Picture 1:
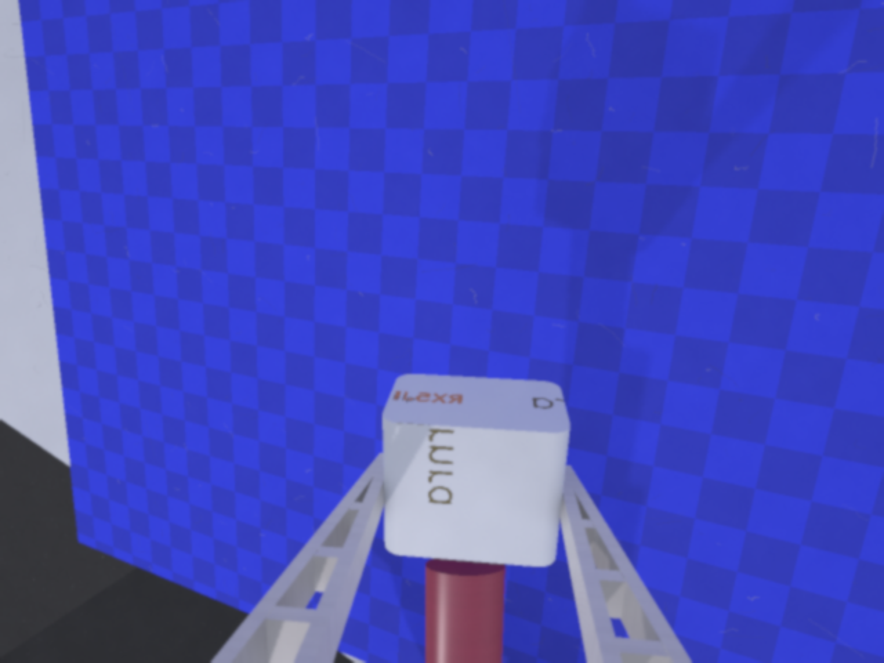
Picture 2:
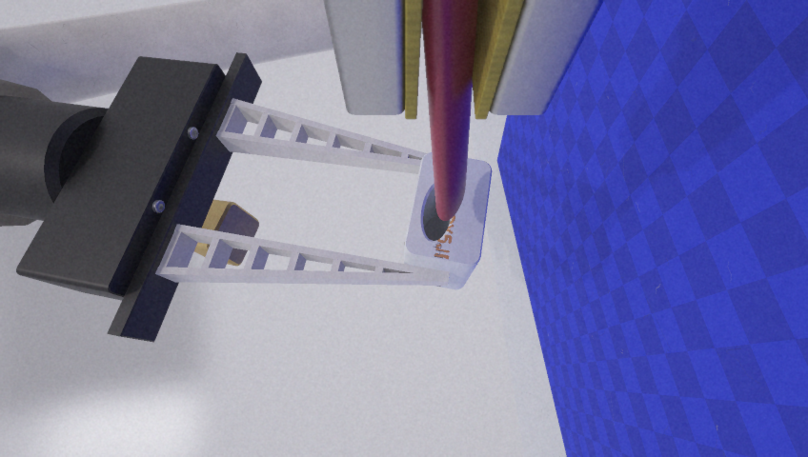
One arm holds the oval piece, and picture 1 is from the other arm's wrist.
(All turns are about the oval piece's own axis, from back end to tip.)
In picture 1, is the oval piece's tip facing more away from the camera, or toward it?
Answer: Toward
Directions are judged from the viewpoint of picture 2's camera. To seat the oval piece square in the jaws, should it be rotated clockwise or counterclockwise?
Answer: Counterclockwise
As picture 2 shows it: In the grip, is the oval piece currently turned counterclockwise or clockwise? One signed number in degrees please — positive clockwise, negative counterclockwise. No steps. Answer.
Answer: 14.9
